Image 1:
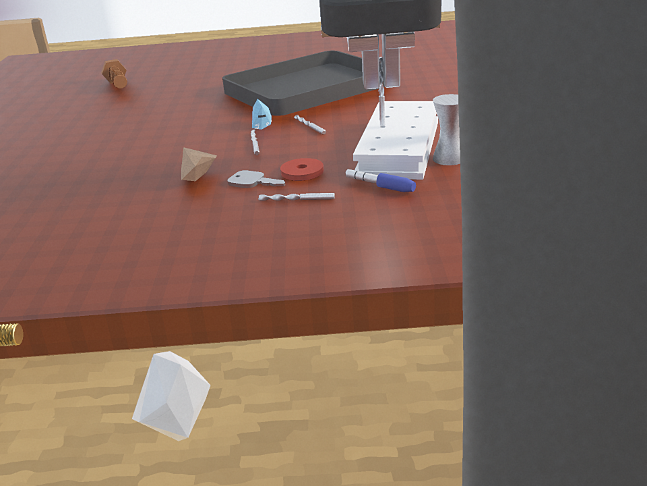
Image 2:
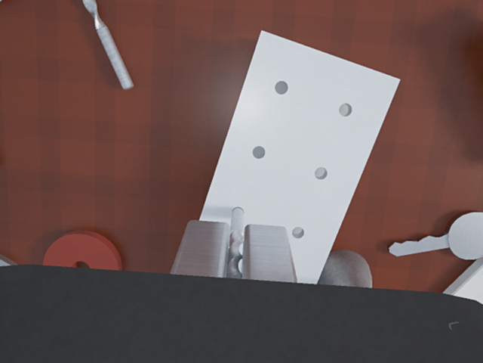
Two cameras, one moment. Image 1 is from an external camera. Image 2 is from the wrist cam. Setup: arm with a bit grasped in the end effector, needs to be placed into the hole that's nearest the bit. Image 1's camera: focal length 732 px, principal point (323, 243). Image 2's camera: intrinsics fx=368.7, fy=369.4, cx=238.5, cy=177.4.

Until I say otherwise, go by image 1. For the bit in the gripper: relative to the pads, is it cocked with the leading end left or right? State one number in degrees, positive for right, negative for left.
-0.1

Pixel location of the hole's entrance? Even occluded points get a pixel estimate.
(382, 126)

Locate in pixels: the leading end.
(382, 125)

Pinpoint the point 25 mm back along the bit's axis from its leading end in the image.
(381, 96)

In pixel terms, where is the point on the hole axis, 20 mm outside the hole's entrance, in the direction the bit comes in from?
(381, 103)

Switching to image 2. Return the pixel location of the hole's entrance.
(237, 212)

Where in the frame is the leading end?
(237, 213)

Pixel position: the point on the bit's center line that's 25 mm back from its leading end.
(236, 235)

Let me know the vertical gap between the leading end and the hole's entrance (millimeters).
1.0

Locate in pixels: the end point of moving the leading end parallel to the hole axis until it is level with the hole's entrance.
(237, 212)

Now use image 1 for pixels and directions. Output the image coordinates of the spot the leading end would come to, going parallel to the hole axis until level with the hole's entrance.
(382, 126)
